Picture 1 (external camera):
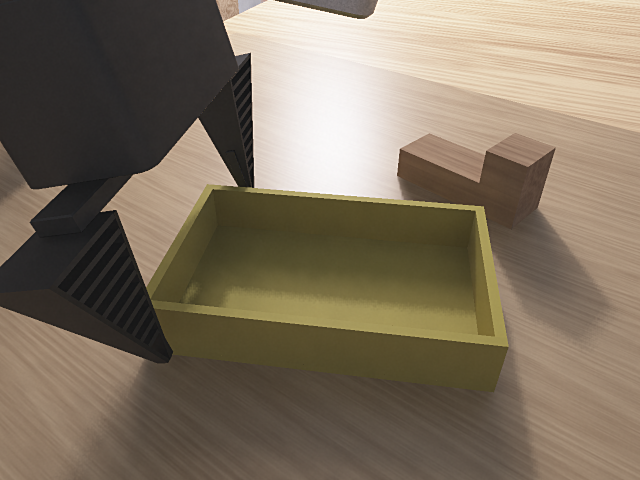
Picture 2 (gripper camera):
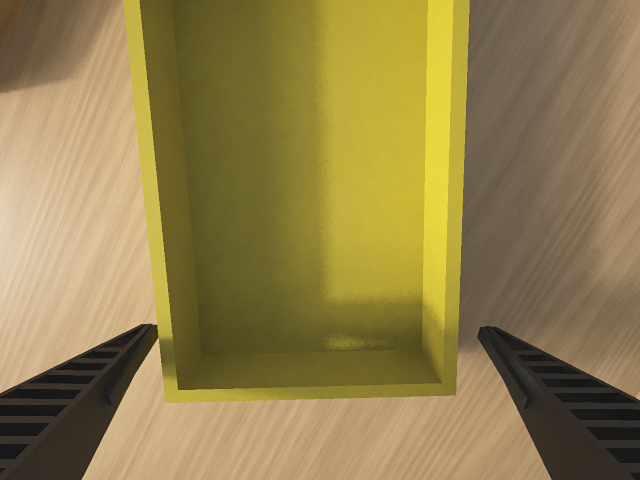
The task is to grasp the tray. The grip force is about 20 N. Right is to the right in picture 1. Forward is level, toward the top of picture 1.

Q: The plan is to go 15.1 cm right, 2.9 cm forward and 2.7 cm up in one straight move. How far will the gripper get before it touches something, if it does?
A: About 3.3 cm
